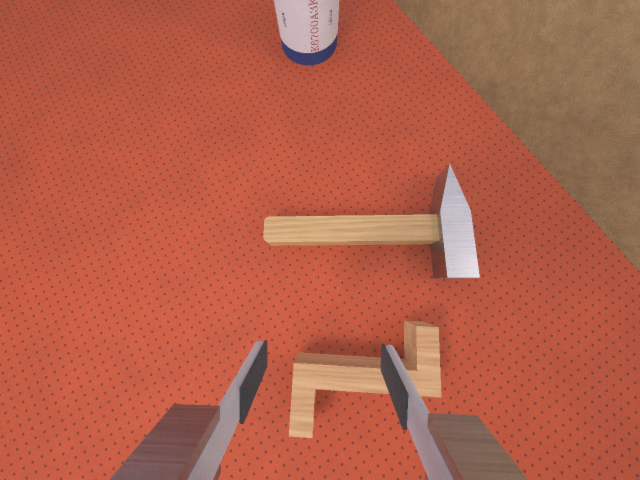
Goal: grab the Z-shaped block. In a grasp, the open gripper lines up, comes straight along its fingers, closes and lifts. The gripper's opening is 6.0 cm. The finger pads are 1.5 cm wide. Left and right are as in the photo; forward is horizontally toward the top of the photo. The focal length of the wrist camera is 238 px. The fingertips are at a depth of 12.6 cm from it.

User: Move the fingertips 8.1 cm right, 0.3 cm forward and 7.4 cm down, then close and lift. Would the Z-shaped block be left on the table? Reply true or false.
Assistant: false
